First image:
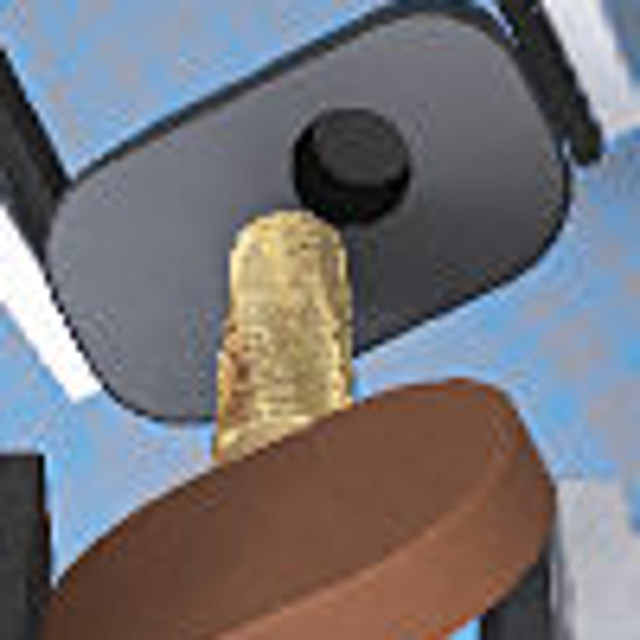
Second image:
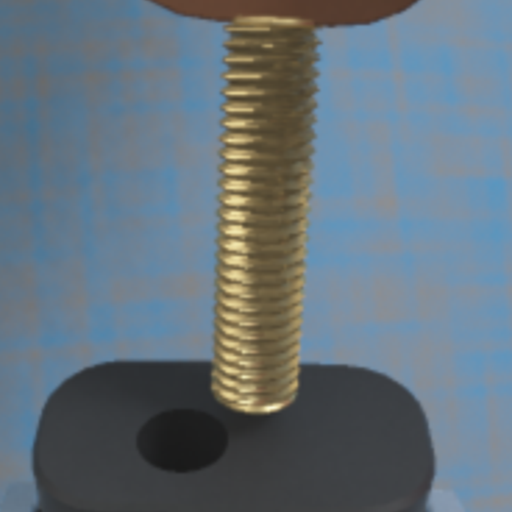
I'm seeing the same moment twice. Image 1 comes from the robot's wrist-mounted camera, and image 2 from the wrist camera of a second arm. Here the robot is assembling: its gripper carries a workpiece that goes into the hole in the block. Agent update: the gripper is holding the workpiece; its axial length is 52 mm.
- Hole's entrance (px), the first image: (350, 167)
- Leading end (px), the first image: (288, 262)
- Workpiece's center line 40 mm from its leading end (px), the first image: (283, 537)
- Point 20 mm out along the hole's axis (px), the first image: (332, 209)
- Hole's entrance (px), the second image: (182, 439)
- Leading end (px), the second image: (254, 393)
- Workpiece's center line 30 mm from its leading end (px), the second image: (271, 62)
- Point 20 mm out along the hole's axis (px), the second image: (176, 249)
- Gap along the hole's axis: 2.5 mm
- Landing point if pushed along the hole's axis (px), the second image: (253, 413)
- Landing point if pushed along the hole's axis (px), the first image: (292, 256)
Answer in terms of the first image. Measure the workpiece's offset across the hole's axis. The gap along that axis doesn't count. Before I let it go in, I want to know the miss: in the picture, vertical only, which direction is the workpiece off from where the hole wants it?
Down
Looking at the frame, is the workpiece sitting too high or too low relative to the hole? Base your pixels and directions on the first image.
Too low
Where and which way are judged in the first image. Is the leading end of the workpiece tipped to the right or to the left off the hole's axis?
Left
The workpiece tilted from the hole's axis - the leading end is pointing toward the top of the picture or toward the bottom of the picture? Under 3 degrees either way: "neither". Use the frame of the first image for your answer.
Up
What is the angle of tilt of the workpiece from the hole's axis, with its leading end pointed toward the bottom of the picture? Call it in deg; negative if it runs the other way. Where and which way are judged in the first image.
-10
